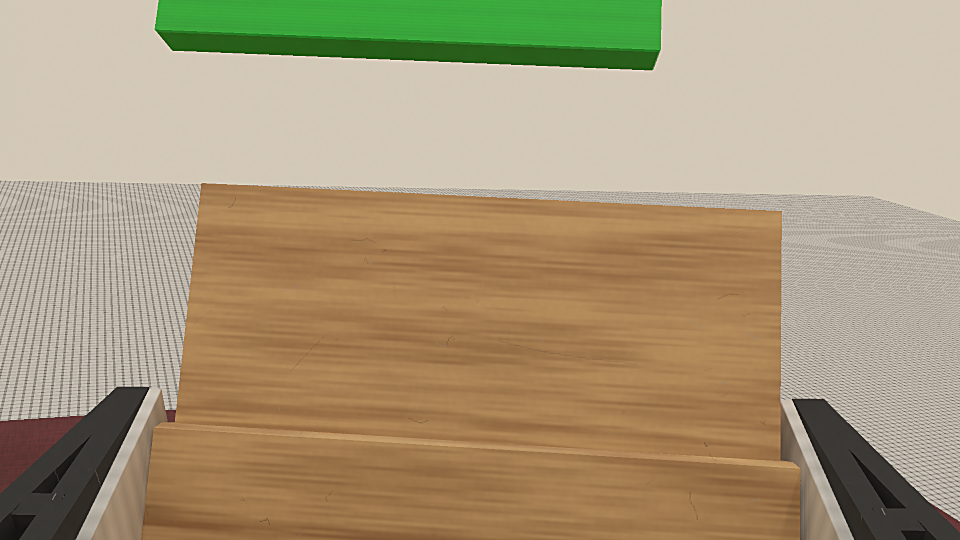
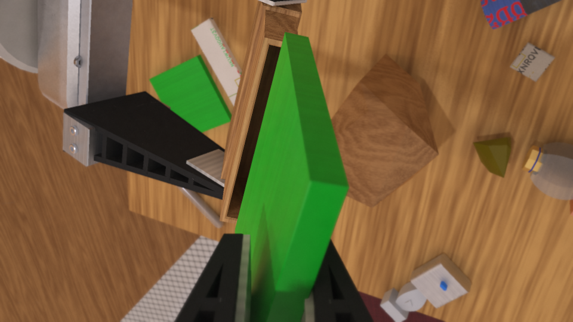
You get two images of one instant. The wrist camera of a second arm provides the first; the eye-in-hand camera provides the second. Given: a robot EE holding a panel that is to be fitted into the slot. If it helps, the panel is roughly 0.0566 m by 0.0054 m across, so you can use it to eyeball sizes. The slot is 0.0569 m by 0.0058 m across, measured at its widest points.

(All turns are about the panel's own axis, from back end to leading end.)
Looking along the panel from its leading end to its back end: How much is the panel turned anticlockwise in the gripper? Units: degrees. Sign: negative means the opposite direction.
13
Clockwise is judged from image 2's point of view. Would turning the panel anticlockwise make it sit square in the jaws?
Yes
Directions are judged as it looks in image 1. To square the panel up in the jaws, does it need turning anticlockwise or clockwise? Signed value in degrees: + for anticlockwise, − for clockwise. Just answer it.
-13
